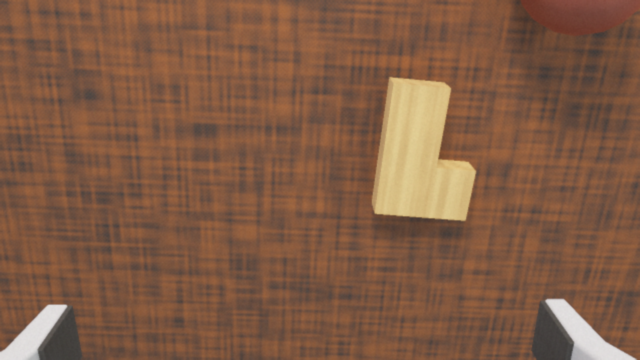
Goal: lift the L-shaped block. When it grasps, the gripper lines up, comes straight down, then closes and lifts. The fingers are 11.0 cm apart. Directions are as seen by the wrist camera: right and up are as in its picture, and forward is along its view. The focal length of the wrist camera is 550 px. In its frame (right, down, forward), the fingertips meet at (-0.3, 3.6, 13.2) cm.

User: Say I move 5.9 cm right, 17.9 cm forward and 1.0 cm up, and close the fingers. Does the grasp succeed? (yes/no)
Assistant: no

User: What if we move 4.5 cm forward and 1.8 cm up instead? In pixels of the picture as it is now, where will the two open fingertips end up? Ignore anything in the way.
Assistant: (139, 235) and (480, 232)

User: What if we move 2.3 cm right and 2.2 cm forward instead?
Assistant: (193, 309) and (584, 304)

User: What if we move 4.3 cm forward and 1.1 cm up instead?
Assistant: (138, 259) and (482, 255)

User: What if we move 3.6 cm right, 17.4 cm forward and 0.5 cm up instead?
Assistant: (280, 235) and (477, 233)
